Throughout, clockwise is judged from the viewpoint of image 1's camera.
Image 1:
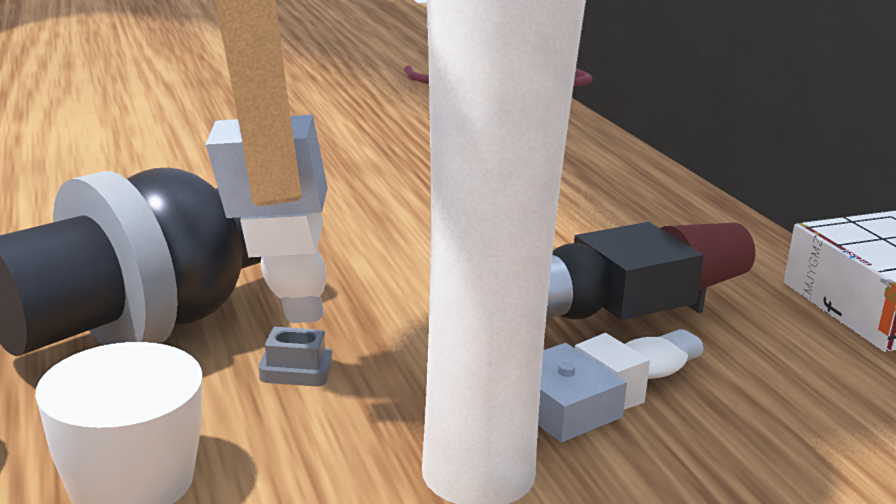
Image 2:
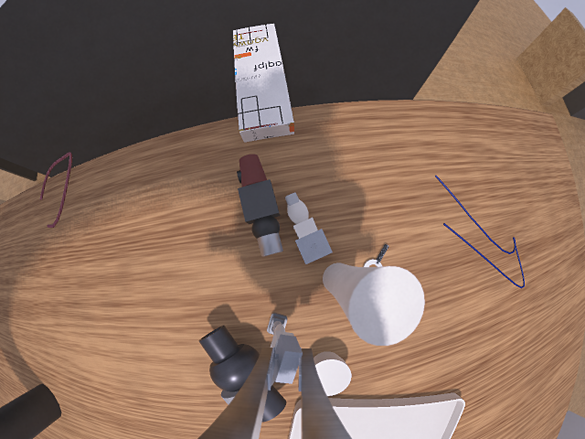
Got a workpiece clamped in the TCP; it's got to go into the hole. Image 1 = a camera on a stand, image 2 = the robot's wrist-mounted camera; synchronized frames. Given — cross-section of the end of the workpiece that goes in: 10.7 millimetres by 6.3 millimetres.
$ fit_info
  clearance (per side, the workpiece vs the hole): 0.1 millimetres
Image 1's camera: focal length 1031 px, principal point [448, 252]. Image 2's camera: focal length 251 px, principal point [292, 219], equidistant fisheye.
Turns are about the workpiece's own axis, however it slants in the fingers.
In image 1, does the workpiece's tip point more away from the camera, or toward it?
Away
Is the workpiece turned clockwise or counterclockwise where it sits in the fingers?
Clockwise
